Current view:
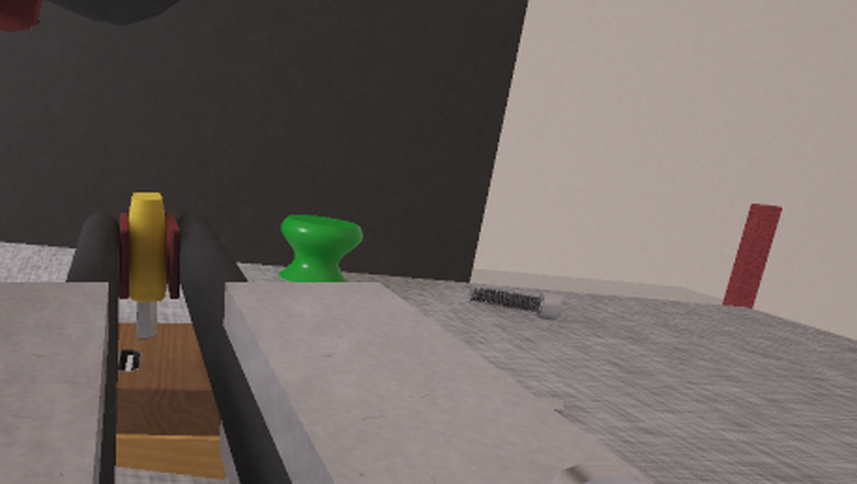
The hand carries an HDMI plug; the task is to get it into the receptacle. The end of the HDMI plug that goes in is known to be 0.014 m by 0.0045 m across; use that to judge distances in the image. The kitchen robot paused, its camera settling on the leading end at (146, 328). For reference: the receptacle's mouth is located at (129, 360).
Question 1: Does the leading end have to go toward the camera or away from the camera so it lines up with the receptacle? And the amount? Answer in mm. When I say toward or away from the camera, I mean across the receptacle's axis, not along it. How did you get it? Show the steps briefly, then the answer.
Leading end at (146, 328), receptacle at (129, 360)
Gap along the axis ≈ 9.4 mm
Pushed straight in, it lands at (146, 366)
Its miss has a component of 6.6 px toward the camera
Scale that way ≈ 1.51 px/mm
Offset = 6.6 / 1.51 = 4.4 mm
So: Away, 4.4 mm
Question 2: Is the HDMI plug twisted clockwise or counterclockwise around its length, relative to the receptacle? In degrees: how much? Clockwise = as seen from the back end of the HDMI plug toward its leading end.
Counterclockwise, 4°
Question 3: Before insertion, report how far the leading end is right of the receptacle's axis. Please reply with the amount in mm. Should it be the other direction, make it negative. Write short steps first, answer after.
Leading end at (146, 328), receptacle at (129, 360)
Gap along the axis ≈ 9.4 mm
Pushed straight in, it lands at (146, 366)
Its miss has a component of 17.0 px right
Scale that way ≈ 4.14 px/mm
Offset = 17.0 / 4.14 = 4.1 mm
So: 4.1
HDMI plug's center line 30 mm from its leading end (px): (147, 202)
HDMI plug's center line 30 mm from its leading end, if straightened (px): (145, 202)
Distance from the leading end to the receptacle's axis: 6.0 mm
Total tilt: 2°
